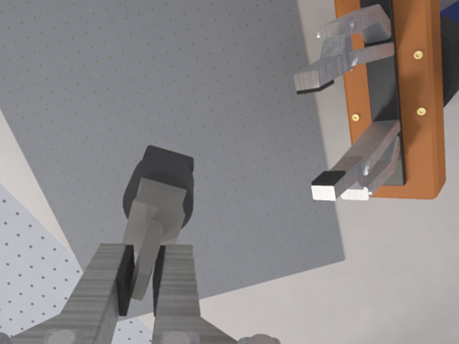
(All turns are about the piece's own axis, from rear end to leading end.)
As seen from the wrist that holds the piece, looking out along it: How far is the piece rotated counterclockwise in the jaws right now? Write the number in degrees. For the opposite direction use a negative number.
-16
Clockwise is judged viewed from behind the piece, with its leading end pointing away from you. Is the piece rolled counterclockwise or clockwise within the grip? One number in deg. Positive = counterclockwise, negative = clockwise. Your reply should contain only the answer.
-16
